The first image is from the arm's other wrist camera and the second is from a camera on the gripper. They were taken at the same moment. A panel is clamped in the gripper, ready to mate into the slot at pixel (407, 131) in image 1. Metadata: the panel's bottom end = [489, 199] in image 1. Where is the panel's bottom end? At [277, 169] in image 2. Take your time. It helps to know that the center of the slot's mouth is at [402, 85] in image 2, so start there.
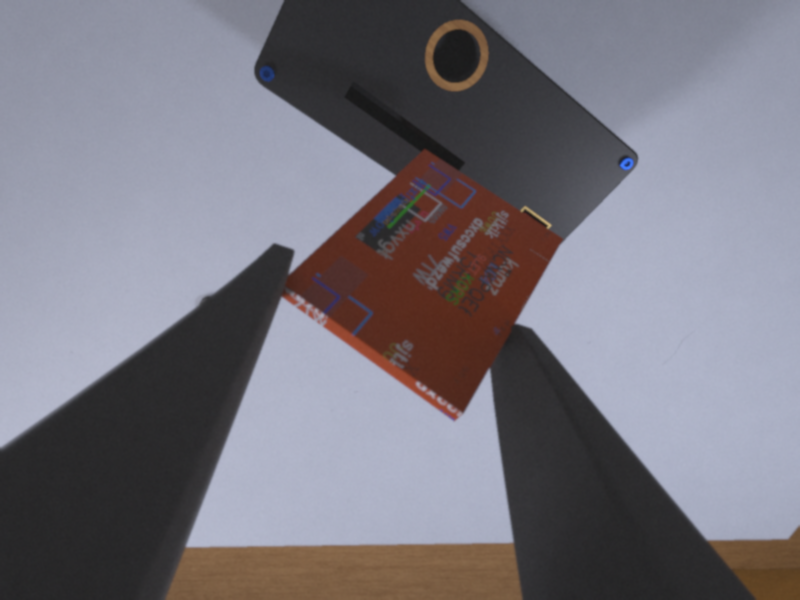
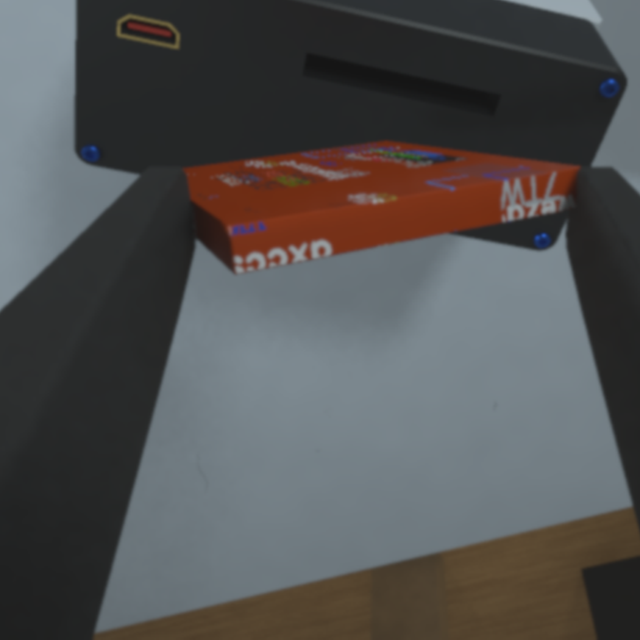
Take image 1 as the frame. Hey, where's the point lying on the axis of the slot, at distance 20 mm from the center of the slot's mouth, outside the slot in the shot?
[407, 144]
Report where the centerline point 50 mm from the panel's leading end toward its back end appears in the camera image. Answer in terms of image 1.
[412, 294]
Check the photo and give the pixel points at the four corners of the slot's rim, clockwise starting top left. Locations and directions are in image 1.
[353, 80], [465, 162], [455, 176], [343, 97]
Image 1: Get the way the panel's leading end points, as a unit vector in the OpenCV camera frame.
[0.52, -0.64, 0.56]
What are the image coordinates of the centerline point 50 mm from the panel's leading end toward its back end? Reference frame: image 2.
[363, 196]
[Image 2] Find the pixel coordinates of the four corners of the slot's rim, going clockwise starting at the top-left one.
[306, 52], [501, 94], [493, 116], [302, 75]
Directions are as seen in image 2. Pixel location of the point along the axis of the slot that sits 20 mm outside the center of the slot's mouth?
[404, 119]
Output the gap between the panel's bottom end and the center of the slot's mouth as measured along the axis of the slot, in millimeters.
46 mm
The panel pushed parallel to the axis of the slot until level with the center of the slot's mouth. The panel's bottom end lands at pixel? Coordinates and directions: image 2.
[296, 82]
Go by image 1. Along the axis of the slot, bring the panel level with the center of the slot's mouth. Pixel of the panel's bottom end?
[471, 159]
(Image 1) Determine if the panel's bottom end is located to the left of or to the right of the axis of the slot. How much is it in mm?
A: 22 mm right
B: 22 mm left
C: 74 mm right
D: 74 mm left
A
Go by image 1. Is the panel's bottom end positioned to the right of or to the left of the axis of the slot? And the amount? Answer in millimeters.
Right, 22 mm
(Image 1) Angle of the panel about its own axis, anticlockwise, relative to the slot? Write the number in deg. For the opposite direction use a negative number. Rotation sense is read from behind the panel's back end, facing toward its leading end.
13
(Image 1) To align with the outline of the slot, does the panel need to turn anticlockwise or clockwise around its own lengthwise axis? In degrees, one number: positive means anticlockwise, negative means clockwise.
-13
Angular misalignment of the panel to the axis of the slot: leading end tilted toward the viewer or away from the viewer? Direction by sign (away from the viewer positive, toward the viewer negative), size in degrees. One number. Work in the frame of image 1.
-4
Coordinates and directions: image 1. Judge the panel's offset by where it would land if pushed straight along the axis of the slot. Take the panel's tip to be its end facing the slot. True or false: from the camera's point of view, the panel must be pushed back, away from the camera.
False
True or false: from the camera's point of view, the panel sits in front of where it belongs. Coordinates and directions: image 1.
False
